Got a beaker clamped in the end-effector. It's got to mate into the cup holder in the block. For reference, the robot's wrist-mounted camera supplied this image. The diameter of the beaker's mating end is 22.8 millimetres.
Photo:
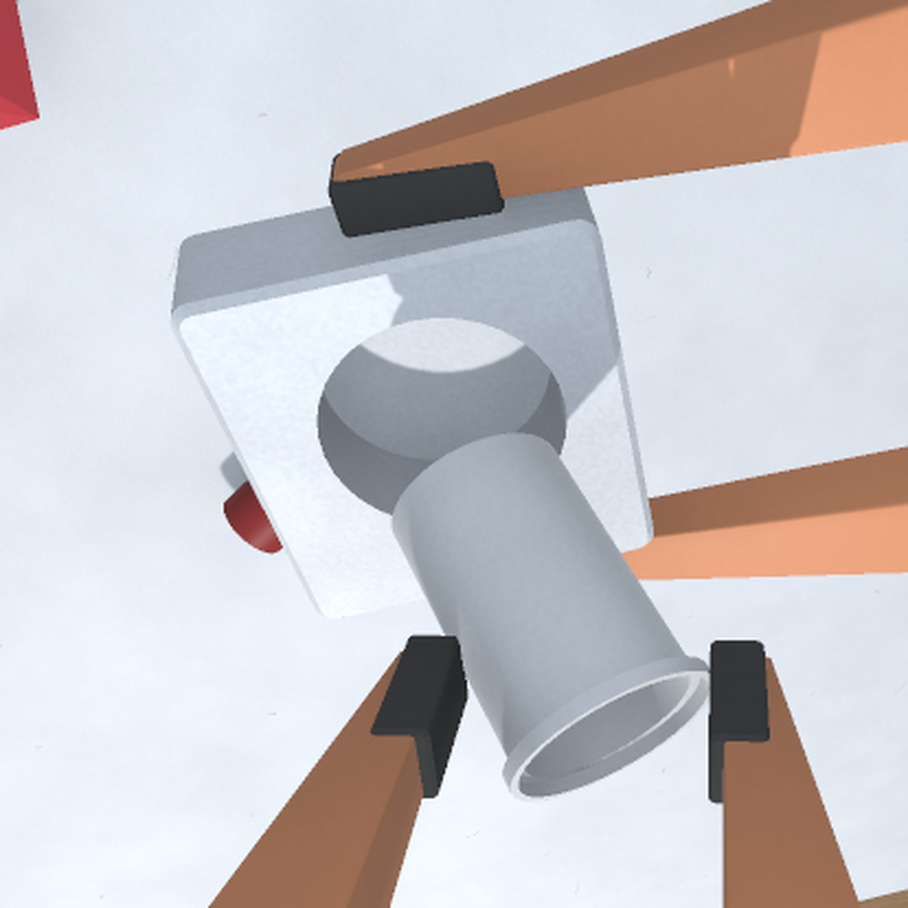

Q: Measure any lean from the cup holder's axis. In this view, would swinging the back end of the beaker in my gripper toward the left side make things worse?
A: No
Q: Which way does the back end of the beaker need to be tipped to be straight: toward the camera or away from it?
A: The back end needs to be tipped toward the camera.
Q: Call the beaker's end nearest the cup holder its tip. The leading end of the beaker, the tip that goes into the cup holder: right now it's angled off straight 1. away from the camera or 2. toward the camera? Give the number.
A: 2
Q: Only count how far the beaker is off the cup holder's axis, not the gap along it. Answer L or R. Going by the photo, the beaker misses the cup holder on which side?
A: R
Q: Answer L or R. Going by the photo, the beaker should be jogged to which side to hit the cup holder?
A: L
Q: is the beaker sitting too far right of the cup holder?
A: yes
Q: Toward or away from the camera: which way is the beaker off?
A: Away from the camera
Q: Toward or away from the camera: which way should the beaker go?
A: Toward the camera
